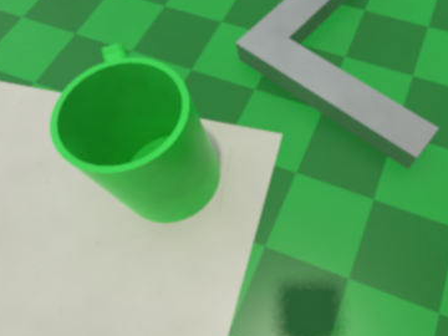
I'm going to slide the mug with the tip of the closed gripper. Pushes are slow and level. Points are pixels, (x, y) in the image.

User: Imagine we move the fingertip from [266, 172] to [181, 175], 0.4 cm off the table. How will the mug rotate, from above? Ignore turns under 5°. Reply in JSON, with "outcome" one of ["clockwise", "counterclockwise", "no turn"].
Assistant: {"outcome": "clockwise"}
